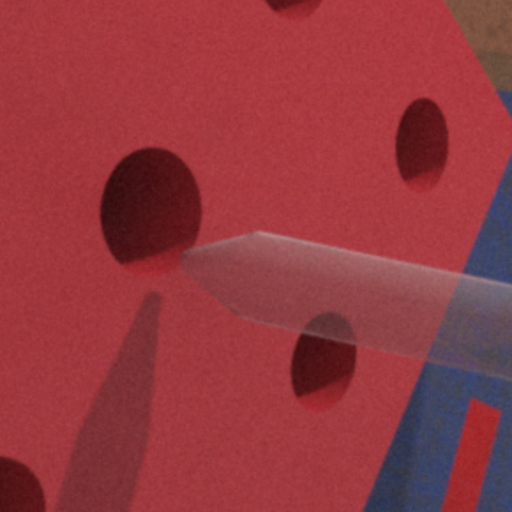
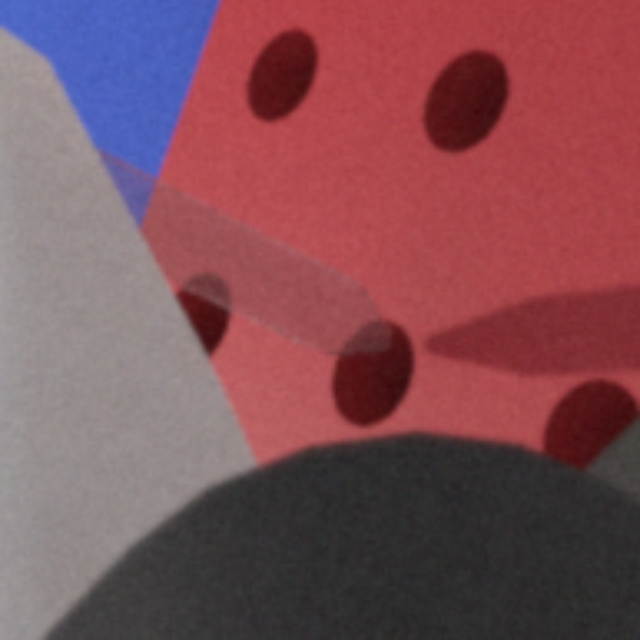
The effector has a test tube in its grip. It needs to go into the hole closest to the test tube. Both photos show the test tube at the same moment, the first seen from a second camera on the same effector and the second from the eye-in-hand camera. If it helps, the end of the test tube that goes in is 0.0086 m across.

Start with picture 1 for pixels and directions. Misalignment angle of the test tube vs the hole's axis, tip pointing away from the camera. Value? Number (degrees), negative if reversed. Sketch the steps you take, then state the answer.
Tip at (187, 261)
30 mm back along its center line: (463, 322)
If it were straight, that would be at (459, 308)
The difference has a component of 6.1 px away from the camera
At about 5.65 px/mm, that's 6.1 / 5.65 = 1.1 mm
Its back end leans asin(1.1 / 30) = 2° that way, so its tip points towards the camera
Answer: -2
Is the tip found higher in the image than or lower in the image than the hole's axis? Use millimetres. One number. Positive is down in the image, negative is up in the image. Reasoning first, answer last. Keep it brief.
Tip at (187, 261), hole at (153, 212)
Gap along the axis ≈ 2.5 mm
Pushed straight in, it lands at (165, 257)
Its miss has a component of 42.3 px down in the image
Scale that way ≈ 10.3 px/mm
Offset = 42.3 / 10.3 = 4.1 mm
Answer: 4.1
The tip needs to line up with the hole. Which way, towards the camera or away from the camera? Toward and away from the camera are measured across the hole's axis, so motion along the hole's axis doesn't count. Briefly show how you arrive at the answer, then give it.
Picture 1: tip at (187, 261), hole at (153, 212)
Picture 2: tip at (384, 339), hole at (372, 373)
Let g be the gap along the axis, d the offset away from picture 1's camera, and s the offset downward in picture 1
s ≈ 4.1 mm
In picture 1 it looks 3.3 mm out along the axis: 0.73 g + 0.69 d - 0.02 s = 3.3
In picture 2 it looks -3.9 mm across the axis (down is positive): -0.88 d - 0.48 s = -3.9
Solving: g = 2.6 mm, d = 2.2 mm
Answer: Towards
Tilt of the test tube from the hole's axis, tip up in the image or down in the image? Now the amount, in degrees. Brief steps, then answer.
Tip at (187, 261)
30 mm back along its center line: (463, 322)
If it were straight, that would be at (459, 308)
The difference has a component of 13.5 px down in the image
At about 10.86 px/mm, that's 13.5 / 10.86 = 1.2 mm
Its back end leans asin(1.2 / 30) = 2° that way, so its tip points up in the image
Answer: 2 degrees up
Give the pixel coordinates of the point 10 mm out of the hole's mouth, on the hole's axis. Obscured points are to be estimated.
(241, 226)
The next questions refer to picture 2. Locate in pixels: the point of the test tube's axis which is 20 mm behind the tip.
(261, 279)
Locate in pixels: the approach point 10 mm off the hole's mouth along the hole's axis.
(310, 348)
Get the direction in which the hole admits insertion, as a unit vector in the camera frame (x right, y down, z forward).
[0.75, 0.31, 0.58]
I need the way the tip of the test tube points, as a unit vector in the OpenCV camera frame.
[0.72, 0.35, 0.60]
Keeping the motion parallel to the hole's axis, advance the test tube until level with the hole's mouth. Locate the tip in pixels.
(400, 346)
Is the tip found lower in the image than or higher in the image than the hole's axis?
Higher
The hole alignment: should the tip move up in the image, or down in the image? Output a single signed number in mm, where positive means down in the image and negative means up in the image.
3.9
